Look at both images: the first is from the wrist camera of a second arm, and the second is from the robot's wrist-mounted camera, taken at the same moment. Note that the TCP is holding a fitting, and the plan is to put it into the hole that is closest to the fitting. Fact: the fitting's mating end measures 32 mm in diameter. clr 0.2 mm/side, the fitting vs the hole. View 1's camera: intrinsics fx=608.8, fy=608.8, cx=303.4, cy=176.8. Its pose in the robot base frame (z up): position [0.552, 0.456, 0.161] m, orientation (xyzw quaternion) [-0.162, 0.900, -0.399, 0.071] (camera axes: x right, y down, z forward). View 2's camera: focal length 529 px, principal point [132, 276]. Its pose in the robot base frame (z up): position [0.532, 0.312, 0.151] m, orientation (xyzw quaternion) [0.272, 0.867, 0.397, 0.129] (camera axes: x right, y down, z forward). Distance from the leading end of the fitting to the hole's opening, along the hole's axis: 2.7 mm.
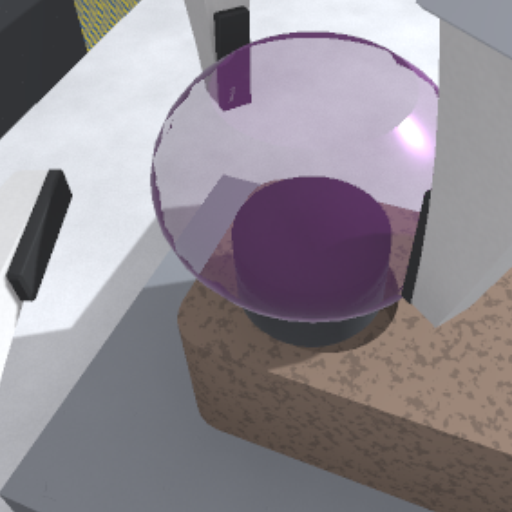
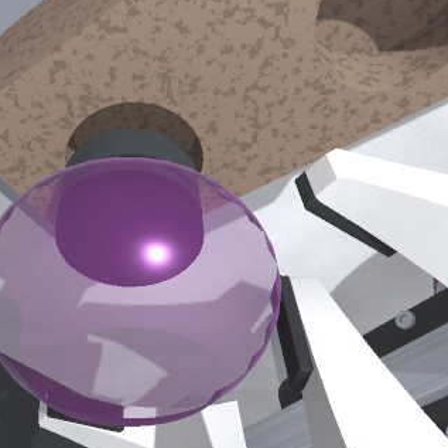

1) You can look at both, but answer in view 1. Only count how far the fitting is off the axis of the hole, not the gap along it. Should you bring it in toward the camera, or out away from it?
Out away from it

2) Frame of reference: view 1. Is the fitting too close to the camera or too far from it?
Too close

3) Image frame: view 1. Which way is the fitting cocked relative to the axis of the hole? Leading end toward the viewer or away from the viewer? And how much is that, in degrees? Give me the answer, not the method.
0 degrees

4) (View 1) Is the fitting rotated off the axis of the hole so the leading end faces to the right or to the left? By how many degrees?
0 degrees
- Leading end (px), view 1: [311, 286]
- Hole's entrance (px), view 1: [326, 289]
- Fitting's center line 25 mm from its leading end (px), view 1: [312, 206]
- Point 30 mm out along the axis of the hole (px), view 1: [330, 192]
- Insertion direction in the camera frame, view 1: [0.00, 0.74, 0.67]
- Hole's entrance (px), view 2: [134, 164]
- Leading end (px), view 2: [130, 183]
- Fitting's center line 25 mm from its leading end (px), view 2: [129, 262]
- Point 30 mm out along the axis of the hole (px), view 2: [133, 258]
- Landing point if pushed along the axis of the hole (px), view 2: [130, 176]
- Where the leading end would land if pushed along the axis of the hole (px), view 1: [310, 294]
